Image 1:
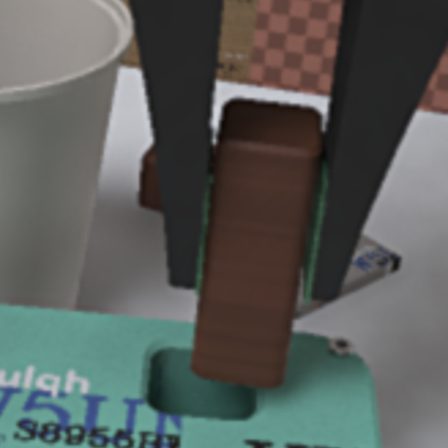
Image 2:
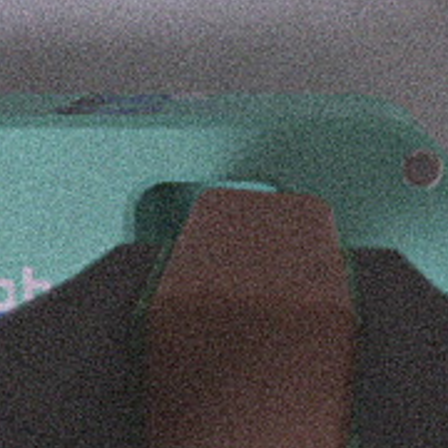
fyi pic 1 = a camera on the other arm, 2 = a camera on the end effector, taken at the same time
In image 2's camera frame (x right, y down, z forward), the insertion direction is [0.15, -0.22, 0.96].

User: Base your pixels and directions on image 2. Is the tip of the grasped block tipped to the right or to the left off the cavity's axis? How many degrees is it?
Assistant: Left, 1°

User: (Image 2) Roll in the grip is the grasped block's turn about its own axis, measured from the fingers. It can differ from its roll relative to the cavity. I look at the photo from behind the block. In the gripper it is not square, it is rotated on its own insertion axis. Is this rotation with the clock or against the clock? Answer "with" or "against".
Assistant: with

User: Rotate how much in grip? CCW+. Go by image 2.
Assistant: +4°

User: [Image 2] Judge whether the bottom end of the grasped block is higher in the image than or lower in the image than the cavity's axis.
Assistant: Higher

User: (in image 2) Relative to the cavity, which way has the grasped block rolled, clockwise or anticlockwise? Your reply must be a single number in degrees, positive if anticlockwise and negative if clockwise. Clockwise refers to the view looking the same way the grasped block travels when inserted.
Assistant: -4

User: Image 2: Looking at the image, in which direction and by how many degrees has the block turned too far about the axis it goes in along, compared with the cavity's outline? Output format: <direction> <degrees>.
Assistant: clockwise 4

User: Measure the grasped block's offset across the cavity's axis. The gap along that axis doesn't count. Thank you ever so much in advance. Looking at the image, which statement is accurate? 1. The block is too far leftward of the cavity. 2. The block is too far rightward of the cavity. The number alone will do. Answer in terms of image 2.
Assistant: 2

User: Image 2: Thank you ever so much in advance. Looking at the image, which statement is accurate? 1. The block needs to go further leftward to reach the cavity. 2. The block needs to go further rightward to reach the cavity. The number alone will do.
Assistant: 1

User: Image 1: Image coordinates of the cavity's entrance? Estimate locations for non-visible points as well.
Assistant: x=202, y=378

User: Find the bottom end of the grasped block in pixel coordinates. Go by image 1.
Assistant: x=239, y=358

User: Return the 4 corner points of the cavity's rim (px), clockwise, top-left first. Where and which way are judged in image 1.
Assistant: x=152, y=340, x=257, y=349, x=257, y=419, x=145, y=408

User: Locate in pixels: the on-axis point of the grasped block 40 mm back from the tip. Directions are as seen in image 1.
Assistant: x=268, y=145

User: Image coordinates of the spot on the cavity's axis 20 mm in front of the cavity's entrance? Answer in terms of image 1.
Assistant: x=213, y=279

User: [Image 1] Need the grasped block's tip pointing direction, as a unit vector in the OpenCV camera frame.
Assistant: [-0.04, 0.83, 0.55]

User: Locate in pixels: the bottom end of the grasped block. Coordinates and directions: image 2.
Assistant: x=257, y=256

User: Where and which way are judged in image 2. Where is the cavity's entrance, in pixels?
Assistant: x=210, y=260

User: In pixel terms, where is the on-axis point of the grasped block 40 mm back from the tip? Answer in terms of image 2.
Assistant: x=246, y=381

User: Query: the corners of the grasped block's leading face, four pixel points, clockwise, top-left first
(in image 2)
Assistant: x=200, y=191, x=326, y=201, x=314, y=321, x=191, y=310

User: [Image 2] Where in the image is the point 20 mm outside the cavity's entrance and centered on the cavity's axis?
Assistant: x=194, y=308

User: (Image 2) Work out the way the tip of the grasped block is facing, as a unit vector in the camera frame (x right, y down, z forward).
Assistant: [0.14, -0.22, 0.96]

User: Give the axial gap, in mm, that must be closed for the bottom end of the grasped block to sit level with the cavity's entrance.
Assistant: 3.8 mm

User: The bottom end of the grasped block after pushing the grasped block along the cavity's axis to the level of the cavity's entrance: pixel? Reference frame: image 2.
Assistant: x=259, y=249

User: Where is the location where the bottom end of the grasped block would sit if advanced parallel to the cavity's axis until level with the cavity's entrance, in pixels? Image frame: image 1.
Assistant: x=236, y=375

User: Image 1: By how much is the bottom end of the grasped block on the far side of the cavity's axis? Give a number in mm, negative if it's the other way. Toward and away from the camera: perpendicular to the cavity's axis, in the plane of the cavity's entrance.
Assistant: 1.7

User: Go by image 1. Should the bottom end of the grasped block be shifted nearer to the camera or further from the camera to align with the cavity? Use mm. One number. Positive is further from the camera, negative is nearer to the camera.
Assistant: -1.7

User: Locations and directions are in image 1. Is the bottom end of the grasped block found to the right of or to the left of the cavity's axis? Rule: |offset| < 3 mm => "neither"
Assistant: Right

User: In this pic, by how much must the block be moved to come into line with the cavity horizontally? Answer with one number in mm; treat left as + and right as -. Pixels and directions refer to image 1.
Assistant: +5.5 mm
